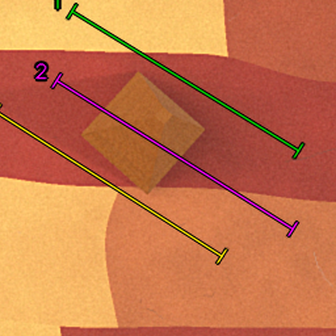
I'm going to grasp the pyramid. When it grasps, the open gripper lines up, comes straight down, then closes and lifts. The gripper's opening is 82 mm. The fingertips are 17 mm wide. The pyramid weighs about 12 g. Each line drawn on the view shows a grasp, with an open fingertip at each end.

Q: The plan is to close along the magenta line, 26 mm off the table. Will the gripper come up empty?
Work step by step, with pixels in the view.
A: Open fingertips: [56, 80] and [292, 229]
Way in: clear.
The fingers overlap it by 12 mm from their tips.
Width at the pads: 12 mm
Once gripped, the pads press on it about 20° from head-on.
Weight: about 12 g
Center of mass: [147, 128], 2 mm horizontally from the middle of where it's gripped
The pads can hold that.
Answer: No.
